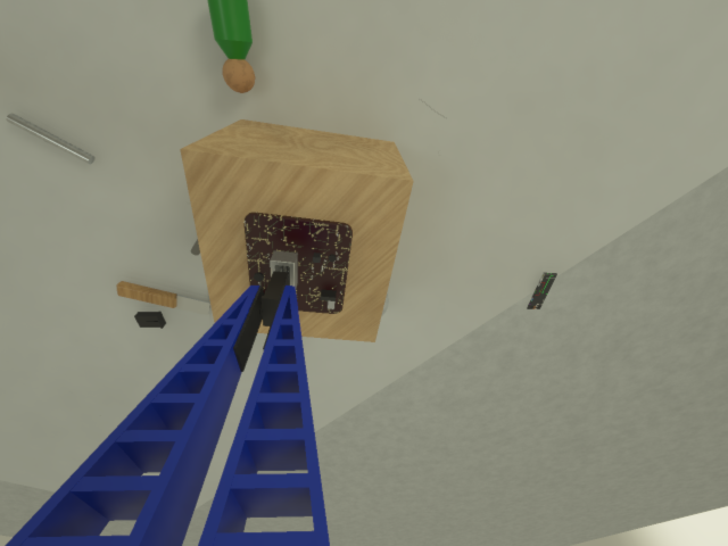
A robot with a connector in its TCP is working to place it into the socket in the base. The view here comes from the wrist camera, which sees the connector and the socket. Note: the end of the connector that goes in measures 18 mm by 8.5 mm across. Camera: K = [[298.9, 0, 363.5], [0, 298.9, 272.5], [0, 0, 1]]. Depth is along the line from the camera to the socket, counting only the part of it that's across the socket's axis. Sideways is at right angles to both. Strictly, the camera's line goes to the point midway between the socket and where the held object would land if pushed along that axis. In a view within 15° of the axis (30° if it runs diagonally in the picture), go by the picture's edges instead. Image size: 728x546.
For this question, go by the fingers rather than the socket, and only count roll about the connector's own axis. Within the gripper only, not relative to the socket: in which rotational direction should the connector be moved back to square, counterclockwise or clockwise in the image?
Counterclockwise

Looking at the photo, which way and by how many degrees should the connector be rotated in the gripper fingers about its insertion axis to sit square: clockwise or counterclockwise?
counterclockwise, 7°
